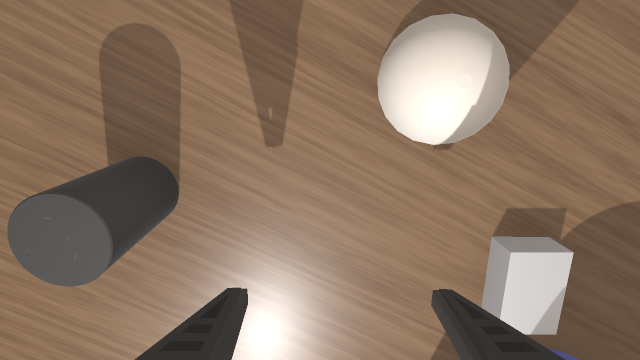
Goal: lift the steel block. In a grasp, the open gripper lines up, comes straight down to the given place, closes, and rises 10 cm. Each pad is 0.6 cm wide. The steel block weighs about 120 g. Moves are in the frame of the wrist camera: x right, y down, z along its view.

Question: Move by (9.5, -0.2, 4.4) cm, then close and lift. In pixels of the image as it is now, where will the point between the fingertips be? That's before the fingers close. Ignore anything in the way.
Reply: (550, 257)

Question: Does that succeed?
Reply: Yes

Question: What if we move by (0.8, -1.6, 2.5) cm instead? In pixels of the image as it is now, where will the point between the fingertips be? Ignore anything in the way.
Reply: (357, 233)

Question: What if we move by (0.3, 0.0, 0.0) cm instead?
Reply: (349, 296)

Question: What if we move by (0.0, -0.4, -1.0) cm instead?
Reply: (342, 293)
